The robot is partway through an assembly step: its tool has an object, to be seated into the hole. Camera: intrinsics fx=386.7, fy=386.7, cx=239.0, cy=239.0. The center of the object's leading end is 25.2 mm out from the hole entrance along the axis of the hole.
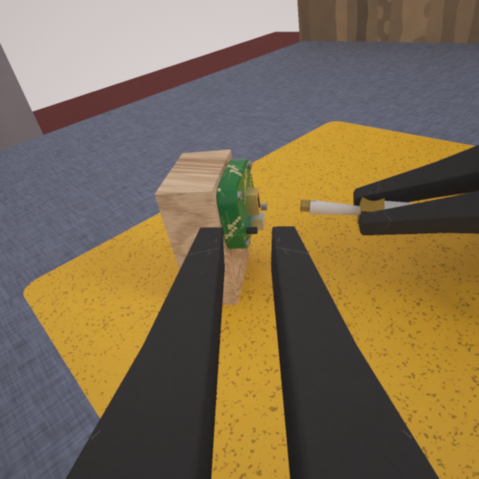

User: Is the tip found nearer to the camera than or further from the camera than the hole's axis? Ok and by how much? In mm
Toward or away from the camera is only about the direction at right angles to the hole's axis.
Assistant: Hard to tell from this view: probably between 10 mm nearer and 4 mm further. I'd look again from closer, or from another side.
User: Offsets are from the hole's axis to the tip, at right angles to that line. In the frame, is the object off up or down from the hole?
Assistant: down
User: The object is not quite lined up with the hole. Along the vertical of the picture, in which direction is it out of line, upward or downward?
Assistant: Downward
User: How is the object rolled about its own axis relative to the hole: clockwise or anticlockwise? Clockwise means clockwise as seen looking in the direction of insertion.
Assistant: anticlockwise
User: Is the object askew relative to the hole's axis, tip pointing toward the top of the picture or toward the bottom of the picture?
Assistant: up
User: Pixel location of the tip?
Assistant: (300,206)
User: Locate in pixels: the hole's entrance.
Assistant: (258,201)
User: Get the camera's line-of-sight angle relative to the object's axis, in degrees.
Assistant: 89
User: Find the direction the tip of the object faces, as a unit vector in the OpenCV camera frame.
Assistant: [-0.98, -0.09, 0.17]
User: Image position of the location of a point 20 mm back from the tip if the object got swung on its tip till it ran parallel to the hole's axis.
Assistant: (333,204)
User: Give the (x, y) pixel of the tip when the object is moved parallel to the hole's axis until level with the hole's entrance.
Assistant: (259,207)
